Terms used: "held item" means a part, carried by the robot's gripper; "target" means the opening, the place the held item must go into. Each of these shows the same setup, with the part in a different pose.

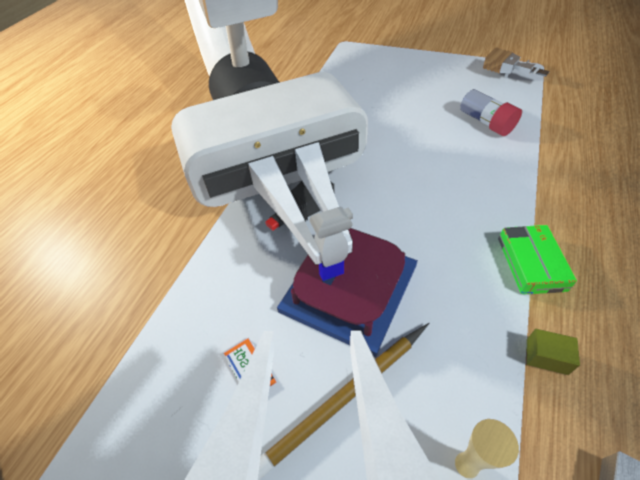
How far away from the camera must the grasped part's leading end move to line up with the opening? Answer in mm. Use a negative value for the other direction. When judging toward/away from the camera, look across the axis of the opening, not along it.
-0.1

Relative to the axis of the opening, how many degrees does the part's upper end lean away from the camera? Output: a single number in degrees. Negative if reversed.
+2

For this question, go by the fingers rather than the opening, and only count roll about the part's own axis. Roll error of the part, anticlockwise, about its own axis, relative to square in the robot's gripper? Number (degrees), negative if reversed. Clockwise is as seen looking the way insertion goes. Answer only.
0

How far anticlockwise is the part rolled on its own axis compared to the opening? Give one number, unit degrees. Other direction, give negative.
-40

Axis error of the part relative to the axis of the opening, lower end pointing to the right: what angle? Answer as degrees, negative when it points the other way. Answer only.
-1

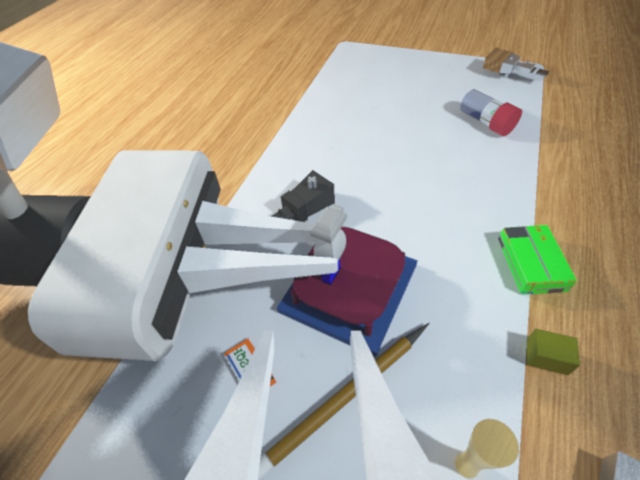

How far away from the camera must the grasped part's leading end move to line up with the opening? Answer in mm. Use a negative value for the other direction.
0.0

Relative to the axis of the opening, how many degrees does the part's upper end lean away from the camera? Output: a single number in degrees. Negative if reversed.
0

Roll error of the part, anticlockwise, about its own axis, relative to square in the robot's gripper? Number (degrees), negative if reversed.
-23

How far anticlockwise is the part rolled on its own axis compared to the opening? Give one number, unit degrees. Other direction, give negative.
0

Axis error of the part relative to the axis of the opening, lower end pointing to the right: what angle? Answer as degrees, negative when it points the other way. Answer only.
0

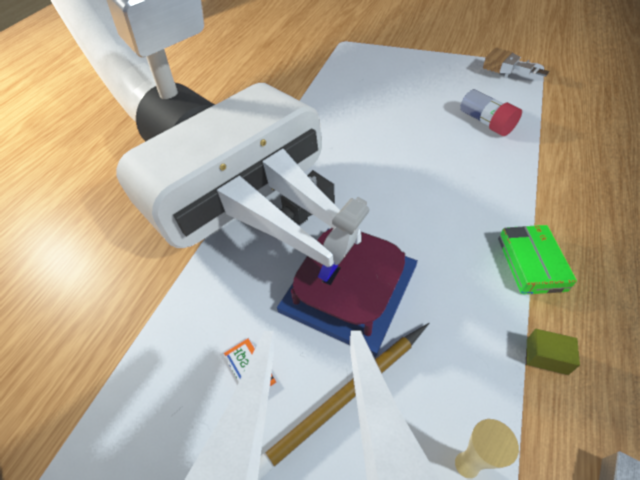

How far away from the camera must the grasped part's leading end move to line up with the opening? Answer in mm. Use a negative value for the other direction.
+6.2

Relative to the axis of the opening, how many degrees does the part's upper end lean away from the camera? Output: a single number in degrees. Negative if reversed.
+4

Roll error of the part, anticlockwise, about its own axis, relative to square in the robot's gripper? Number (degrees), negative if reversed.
+17

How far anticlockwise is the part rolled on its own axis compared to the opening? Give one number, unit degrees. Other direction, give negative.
-2

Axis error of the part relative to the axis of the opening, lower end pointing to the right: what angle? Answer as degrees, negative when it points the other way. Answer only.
-17

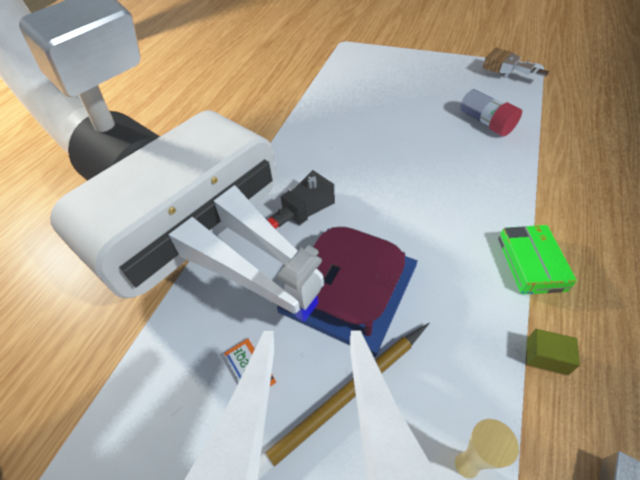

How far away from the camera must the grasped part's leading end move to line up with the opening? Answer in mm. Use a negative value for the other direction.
+26.7

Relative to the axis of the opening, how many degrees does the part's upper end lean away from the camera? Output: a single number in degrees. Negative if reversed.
-4

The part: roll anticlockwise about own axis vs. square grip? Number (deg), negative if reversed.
+5

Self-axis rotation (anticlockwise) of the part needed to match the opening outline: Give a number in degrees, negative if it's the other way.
+8

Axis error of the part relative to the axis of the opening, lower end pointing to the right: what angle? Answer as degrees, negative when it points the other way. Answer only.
+1

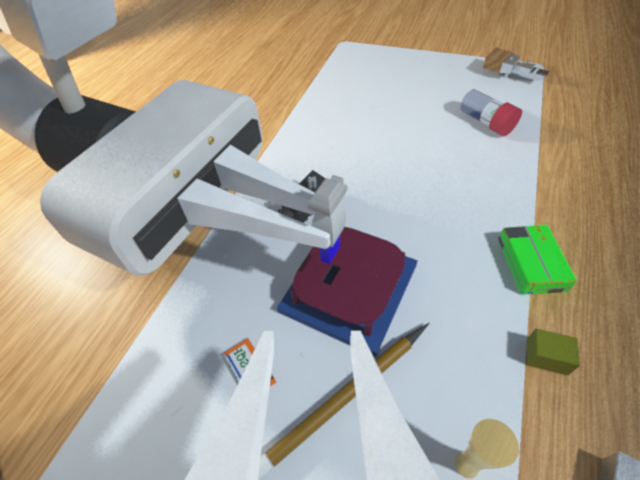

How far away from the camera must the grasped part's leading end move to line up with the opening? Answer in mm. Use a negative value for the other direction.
0.0

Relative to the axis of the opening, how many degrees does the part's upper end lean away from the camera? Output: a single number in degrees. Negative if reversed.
0

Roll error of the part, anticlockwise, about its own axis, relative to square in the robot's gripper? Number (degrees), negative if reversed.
0

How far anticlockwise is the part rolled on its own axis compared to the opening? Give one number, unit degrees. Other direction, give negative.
0

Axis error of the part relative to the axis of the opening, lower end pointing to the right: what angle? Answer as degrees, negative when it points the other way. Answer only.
0
